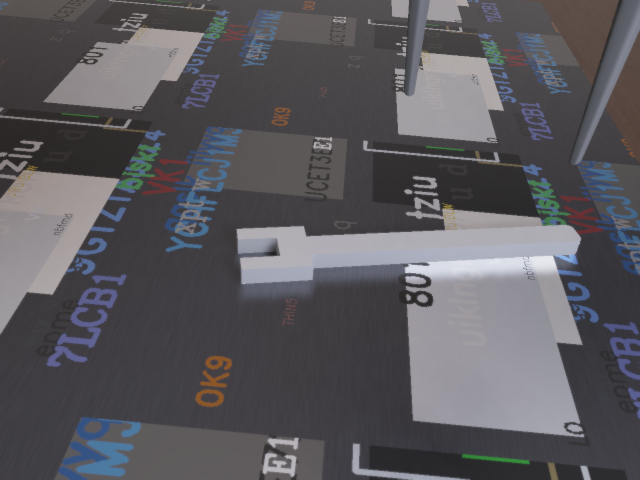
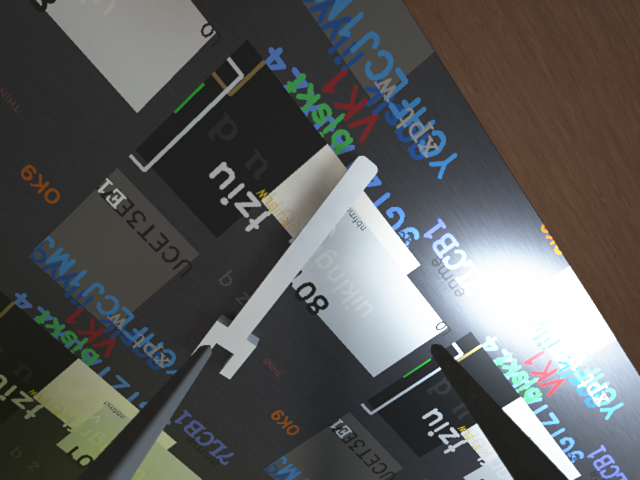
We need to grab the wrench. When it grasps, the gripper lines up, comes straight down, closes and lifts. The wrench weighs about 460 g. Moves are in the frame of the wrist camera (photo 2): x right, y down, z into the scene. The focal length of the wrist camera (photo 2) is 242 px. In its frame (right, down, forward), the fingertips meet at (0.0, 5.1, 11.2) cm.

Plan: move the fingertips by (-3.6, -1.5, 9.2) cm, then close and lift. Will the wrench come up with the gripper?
No
